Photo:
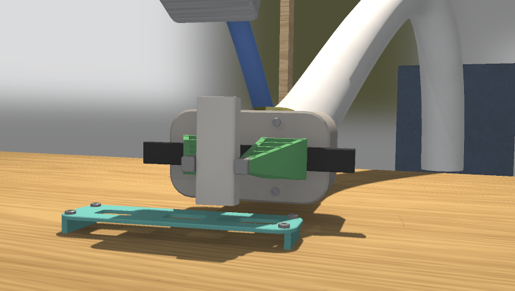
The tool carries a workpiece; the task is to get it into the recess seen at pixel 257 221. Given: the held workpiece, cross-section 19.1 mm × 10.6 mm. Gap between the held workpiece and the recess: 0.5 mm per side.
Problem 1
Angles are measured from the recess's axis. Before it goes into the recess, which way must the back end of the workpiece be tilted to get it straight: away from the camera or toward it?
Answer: The back end must be tilted 3° toward the camera.
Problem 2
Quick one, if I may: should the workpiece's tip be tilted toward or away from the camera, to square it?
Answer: Away
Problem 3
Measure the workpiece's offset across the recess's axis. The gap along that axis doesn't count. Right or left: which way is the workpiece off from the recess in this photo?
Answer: It's off to the left.
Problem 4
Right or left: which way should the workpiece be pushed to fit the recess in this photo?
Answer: It should be pushed to the right.
